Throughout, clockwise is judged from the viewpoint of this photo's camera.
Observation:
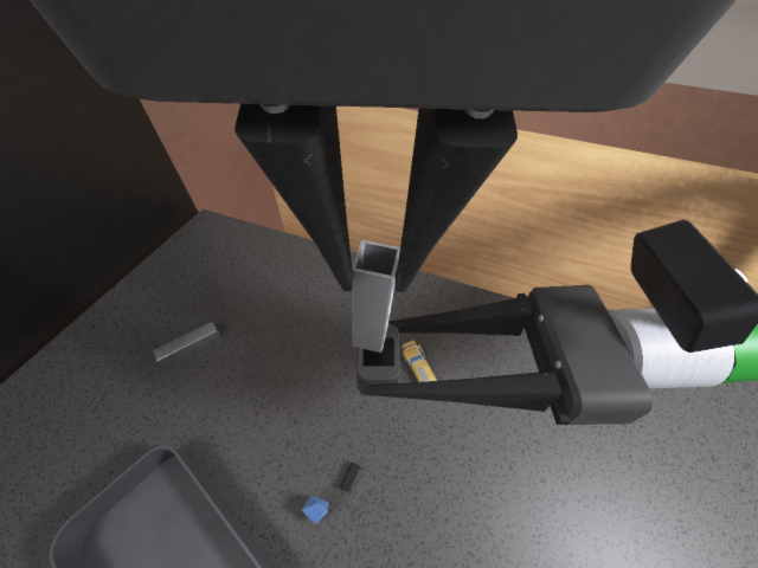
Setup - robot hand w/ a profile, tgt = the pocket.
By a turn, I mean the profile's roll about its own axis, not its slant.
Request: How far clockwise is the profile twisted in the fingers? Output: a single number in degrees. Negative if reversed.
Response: 12
